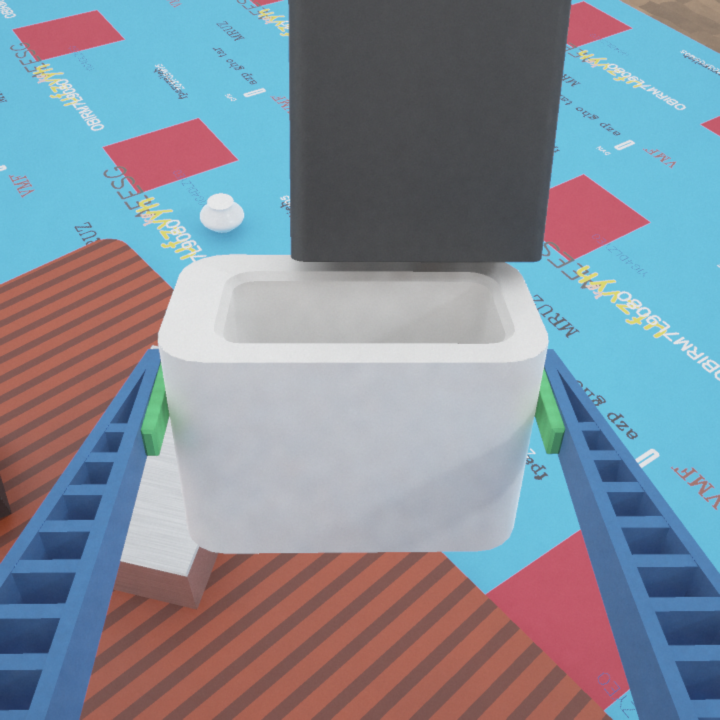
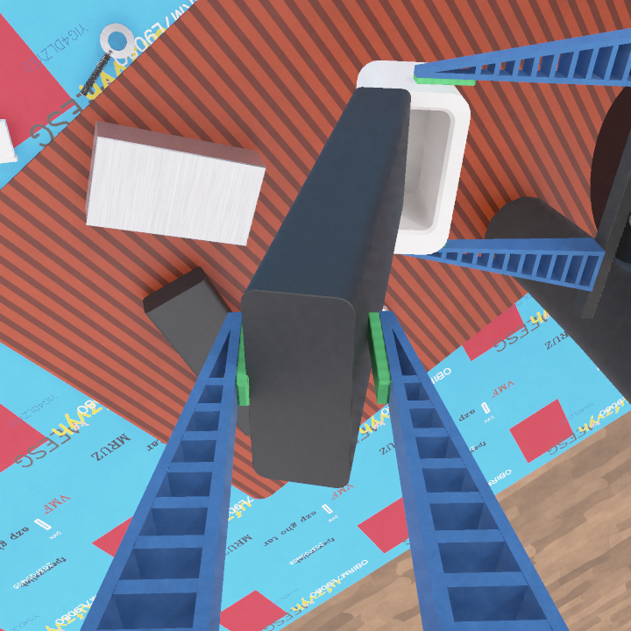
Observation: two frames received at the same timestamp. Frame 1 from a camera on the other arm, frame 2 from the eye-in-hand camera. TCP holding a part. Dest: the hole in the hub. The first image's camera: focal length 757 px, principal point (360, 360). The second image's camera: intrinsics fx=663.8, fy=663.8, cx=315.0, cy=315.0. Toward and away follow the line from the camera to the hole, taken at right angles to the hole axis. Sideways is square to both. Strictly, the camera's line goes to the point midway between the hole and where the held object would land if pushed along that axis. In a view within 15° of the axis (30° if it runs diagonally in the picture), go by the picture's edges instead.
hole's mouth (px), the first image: (363, 304)
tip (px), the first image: (411, 249)
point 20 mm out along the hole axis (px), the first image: (366, 191)
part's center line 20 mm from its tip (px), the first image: (417, 133)
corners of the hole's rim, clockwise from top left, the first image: (234, 274), (488, 275), (510, 339), (219, 338)
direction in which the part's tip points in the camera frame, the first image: [-0.03, 0.93, 0.37]
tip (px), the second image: (379, 152)
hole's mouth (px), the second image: (413, 174)
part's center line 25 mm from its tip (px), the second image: (370, 178)
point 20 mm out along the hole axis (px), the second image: (422, 197)
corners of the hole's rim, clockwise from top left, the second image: (391, 109), (453, 112), (432, 232), (376, 230)
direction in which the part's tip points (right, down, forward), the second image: [0.19, -0.53, 0.83]
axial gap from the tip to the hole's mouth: 3.7 mm
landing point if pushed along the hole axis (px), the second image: (377, 148)
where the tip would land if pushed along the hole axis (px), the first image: (410, 267)
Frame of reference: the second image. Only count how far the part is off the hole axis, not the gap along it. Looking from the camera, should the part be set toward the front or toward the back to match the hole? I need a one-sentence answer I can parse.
It should be set toward the back.
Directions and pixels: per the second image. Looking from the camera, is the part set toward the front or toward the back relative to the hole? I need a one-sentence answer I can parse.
It is set toward the front.
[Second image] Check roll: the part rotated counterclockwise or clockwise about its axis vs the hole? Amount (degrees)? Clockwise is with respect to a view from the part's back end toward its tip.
3° counterclockwise
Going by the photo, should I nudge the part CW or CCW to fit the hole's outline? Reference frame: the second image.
Nudge it 3° CW.
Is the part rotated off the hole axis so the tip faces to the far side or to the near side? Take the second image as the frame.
far side
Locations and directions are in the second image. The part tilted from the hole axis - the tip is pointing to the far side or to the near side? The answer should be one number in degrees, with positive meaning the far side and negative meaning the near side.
+6
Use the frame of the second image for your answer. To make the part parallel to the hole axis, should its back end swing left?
no
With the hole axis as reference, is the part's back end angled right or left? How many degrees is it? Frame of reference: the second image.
11° left
